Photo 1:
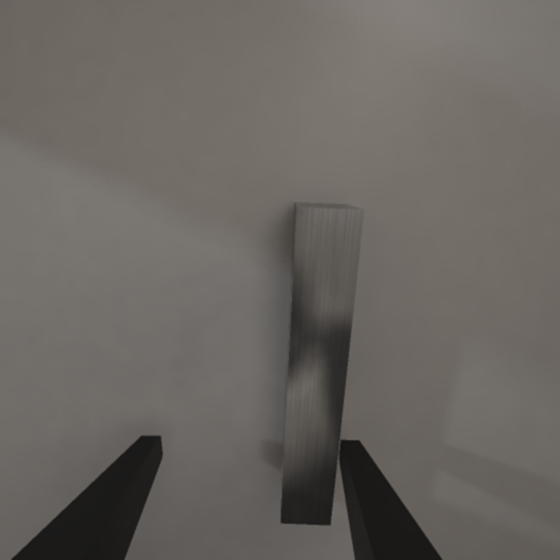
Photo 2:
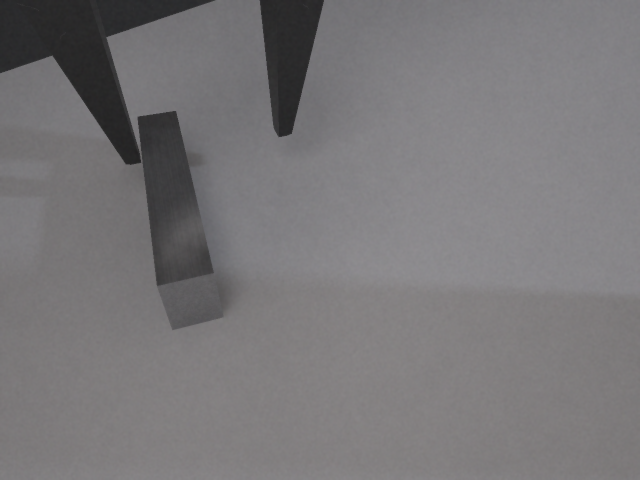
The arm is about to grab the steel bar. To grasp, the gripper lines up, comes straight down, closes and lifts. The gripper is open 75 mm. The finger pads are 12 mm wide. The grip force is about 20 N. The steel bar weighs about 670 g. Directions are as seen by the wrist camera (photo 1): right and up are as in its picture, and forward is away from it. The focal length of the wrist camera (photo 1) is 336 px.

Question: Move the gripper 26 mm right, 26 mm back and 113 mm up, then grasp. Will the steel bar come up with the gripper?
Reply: No.

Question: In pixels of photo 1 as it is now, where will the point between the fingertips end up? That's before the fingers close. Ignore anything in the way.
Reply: (319, 155)

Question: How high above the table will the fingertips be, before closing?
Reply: 18 mm
